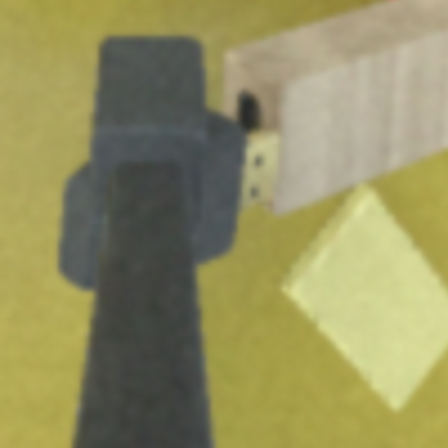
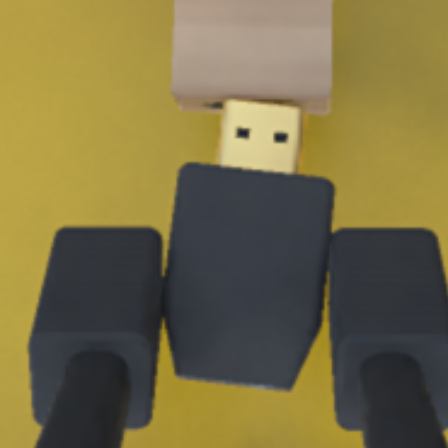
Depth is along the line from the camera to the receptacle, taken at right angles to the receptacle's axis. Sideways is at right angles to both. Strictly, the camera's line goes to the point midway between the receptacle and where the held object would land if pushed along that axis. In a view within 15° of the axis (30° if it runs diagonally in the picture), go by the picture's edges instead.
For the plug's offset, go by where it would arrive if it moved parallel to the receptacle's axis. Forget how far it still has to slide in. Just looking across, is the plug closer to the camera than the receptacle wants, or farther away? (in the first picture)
closer
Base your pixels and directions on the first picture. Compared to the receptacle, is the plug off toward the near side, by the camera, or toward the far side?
Toward the near side, 2.5 mm.
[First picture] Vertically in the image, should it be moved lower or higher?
Higher
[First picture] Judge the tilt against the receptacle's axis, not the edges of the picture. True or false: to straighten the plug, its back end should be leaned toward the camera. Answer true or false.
false
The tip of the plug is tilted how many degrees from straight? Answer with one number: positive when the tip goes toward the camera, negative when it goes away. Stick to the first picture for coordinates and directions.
-7°
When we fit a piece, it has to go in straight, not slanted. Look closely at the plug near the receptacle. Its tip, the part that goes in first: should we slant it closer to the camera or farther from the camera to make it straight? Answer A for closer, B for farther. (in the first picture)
A
